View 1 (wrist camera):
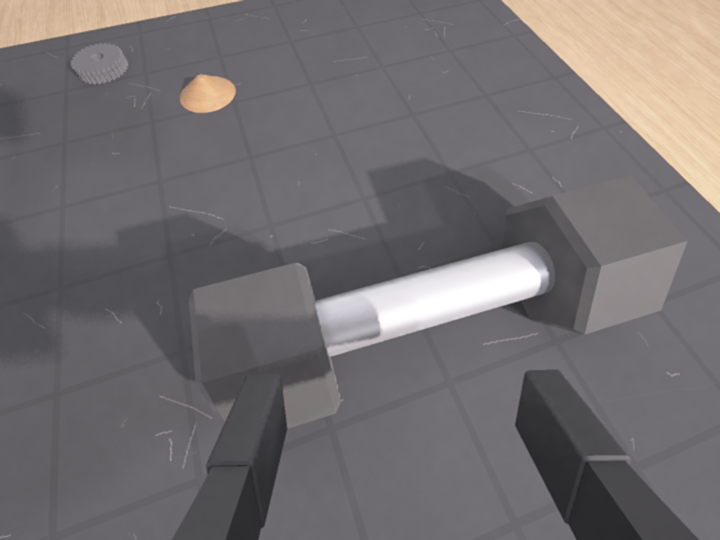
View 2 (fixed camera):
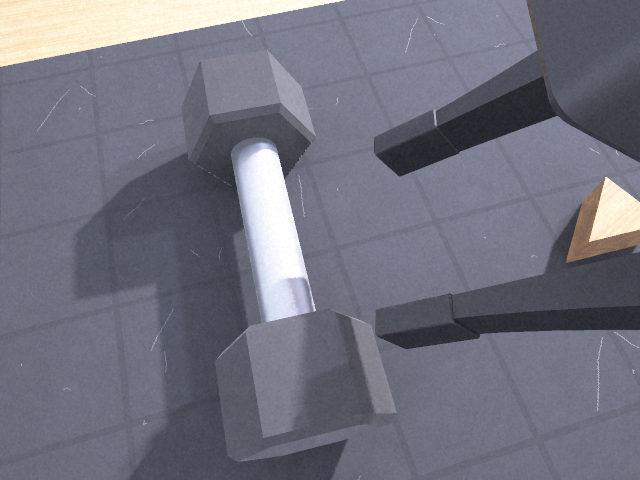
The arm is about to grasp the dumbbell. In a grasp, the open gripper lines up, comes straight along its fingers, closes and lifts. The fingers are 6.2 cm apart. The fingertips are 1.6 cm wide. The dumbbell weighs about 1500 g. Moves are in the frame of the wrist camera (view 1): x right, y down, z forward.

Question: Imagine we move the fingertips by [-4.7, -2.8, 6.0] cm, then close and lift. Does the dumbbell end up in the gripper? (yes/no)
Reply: no

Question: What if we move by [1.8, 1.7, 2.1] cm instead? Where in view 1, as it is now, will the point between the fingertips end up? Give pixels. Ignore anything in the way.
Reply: [449, 431]

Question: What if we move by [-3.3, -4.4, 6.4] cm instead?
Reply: [310, 249]

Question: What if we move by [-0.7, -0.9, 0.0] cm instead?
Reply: [374, 366]

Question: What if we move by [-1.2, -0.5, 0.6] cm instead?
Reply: [358, 376]
